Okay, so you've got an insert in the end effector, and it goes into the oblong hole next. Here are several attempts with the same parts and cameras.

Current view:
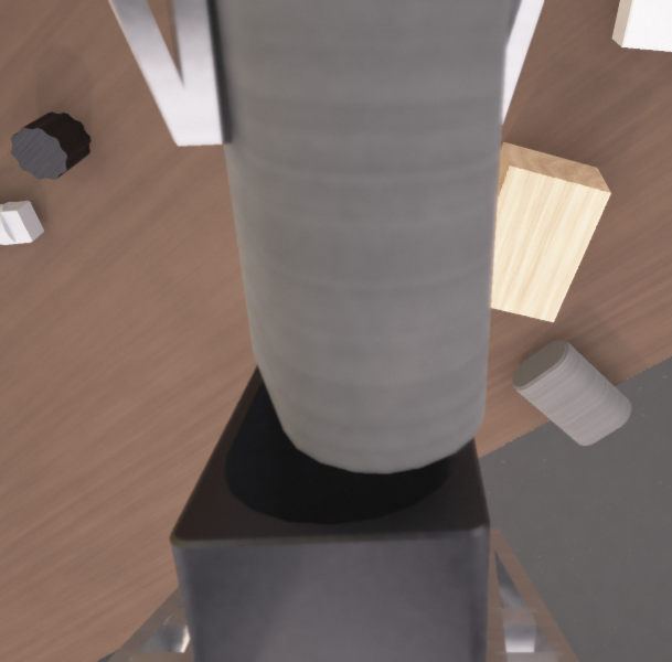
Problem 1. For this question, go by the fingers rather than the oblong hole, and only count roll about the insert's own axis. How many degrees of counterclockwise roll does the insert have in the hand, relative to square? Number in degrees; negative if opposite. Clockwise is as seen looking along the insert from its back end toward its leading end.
0
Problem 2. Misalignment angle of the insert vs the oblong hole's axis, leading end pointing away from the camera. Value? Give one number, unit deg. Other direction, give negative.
+7
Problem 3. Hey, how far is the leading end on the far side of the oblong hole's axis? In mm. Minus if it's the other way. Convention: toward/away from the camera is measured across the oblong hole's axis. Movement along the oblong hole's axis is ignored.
-0.4
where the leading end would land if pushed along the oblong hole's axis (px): (362, 415)
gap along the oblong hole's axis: 4.6 mm

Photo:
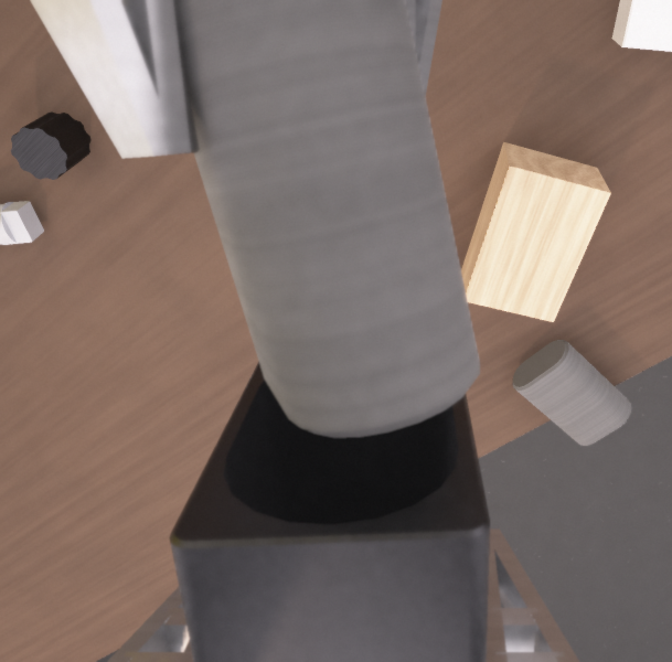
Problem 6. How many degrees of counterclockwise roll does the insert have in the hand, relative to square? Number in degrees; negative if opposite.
-31
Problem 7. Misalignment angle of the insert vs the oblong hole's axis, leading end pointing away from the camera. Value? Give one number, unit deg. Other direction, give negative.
-6
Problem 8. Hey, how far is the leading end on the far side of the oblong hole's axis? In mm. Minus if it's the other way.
+1.5
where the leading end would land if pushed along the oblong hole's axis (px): (366, 406)
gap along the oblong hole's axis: 3.8 mm
